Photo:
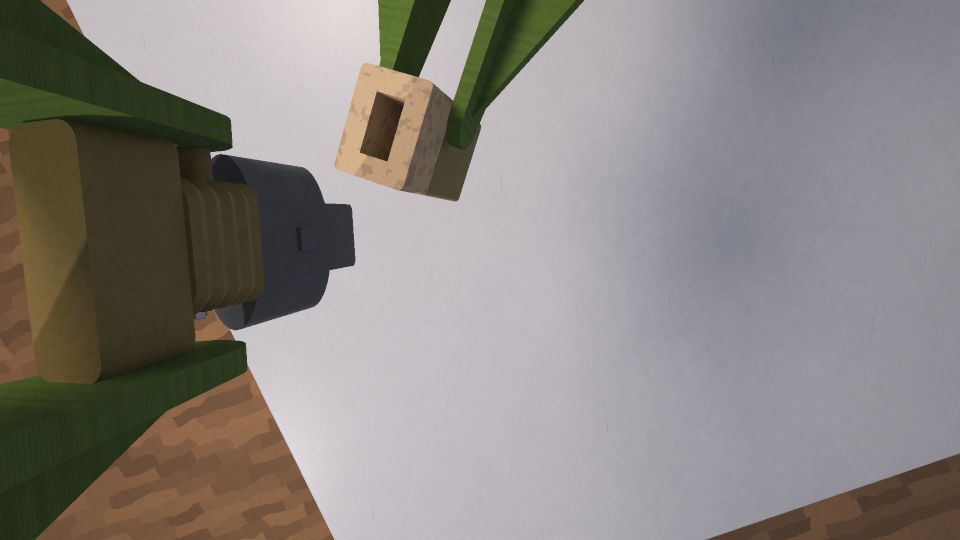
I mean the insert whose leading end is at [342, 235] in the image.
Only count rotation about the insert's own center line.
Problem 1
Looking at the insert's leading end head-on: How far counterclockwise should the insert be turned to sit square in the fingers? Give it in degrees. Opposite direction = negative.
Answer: 0
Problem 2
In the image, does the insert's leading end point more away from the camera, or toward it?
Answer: Away
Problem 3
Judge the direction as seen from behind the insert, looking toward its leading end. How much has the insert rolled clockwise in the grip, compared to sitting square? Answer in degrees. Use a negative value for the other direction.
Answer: 0
